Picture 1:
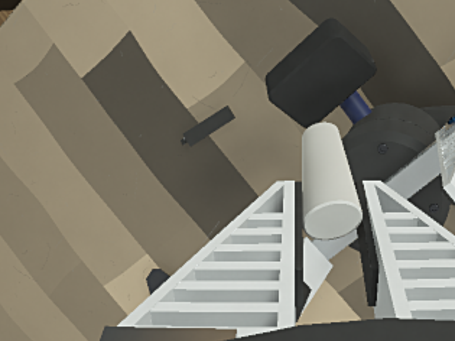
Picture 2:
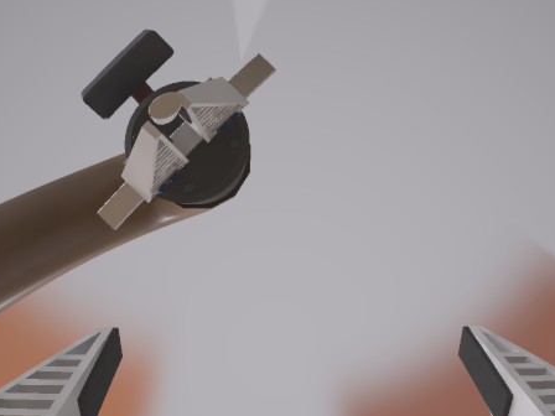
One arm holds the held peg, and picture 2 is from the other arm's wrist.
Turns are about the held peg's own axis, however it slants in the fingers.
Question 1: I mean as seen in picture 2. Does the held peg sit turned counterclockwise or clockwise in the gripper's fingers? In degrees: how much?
clockwise, 16.4 deg
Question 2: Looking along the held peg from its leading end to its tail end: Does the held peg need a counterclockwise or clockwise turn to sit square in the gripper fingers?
counterclockwise
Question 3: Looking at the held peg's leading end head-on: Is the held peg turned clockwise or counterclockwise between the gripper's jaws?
clockwise
